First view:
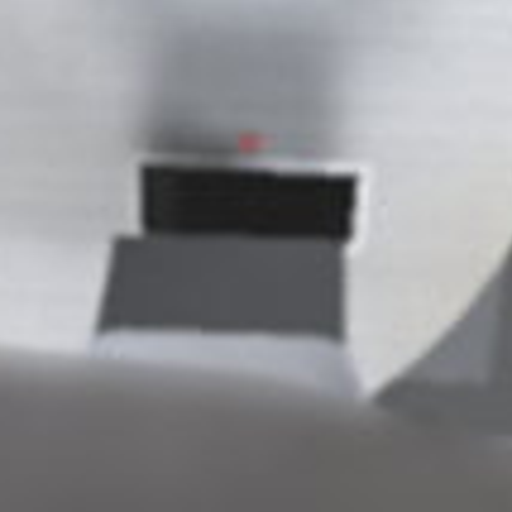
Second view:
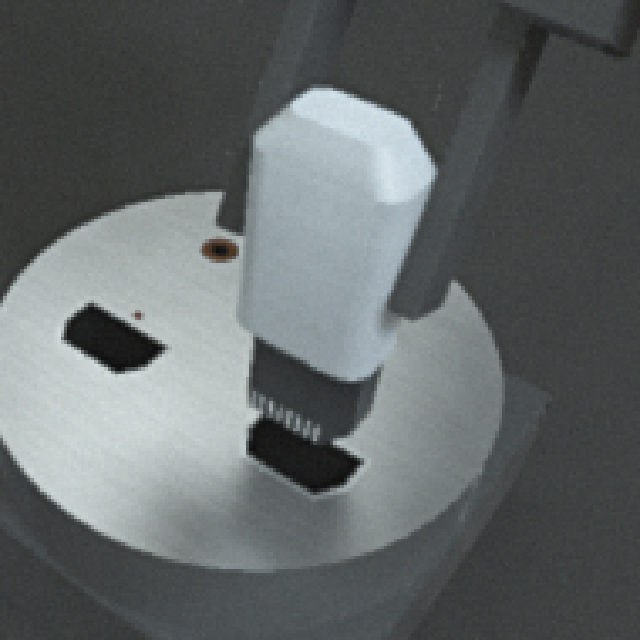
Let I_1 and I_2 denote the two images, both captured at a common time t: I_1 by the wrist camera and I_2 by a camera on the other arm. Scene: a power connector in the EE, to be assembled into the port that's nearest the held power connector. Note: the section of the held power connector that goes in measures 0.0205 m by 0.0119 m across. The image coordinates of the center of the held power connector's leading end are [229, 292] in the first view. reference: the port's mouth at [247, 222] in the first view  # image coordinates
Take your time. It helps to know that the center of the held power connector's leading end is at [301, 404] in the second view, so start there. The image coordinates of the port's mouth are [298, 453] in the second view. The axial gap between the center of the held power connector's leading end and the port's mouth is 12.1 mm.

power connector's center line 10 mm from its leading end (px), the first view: [223, 356]
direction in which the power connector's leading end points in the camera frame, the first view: [0.06, -0.60, 0.80]
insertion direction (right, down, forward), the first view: [0.05, -0.63, 0.77]
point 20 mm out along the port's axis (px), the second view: [311, 376]
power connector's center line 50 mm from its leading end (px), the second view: [345, 151]
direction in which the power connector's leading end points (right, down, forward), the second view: [-0.09, 0.75, 0.65]
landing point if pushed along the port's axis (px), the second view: [294, 450]
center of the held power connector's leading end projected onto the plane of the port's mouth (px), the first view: [236, 219]
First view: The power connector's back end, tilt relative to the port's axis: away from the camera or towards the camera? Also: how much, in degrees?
towards, 2°
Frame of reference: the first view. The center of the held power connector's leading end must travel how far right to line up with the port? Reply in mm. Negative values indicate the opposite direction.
1.1
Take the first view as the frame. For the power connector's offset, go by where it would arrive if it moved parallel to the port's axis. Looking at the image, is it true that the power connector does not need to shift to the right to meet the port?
No
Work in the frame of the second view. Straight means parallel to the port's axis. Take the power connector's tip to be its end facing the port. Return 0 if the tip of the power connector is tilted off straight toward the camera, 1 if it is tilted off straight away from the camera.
0
